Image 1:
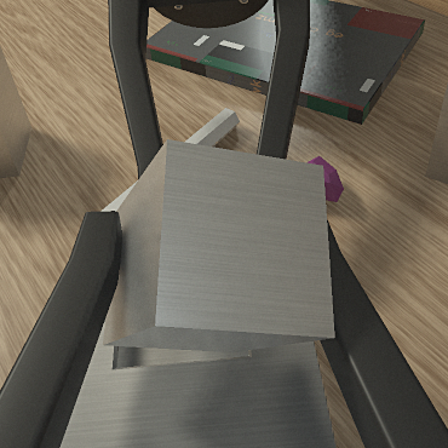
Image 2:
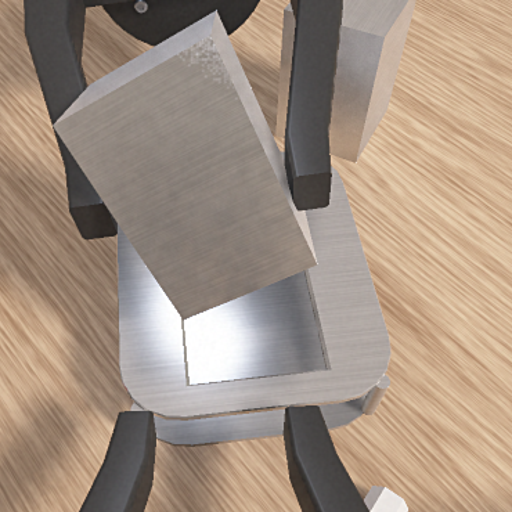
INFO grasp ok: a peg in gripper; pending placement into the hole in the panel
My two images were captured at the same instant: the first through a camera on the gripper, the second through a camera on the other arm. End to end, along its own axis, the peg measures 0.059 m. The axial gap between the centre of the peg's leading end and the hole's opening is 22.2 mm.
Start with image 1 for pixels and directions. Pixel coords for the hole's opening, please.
(180, 301)
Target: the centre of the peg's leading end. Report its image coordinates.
(173, 280)
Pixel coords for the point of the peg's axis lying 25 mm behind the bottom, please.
(199, 265)
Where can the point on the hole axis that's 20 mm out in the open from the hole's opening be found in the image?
(173, 267)
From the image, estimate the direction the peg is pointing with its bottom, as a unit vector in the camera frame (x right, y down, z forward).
[-0.33, 0.39, 0.86]
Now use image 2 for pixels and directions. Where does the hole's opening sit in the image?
(249, 316)
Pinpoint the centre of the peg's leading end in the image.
(246, 258)
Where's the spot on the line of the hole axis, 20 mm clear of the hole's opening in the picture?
(250, 280)
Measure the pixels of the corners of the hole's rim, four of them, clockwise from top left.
(179, 270), (302, 257), (327, 367), (189, 383)
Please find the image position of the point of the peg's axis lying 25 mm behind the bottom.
(207, 185)
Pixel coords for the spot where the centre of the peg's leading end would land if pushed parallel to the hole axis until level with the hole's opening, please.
(246, 299)
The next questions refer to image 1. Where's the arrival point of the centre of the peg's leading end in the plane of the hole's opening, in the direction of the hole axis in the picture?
(181, 319)
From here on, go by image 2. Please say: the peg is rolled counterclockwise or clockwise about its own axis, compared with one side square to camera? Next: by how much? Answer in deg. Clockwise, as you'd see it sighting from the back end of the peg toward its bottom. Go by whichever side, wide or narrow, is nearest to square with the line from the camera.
13° clockwise
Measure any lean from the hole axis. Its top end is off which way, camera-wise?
Away from the camera.
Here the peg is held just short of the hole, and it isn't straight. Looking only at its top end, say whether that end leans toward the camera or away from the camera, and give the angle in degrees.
Away from the camera, 23°
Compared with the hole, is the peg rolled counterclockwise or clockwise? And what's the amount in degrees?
1° clockwise
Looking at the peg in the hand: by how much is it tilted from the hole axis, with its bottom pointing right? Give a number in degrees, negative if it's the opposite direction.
26
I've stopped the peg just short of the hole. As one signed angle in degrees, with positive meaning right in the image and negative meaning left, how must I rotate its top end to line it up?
26°
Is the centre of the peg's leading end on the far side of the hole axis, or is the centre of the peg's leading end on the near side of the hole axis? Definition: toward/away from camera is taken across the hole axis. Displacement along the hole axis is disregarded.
far side
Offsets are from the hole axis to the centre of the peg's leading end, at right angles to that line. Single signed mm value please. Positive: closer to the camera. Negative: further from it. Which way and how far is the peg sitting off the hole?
-6.6
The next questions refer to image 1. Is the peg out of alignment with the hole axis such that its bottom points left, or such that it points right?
left
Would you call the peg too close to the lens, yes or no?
Yes
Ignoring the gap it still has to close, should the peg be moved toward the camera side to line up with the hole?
No
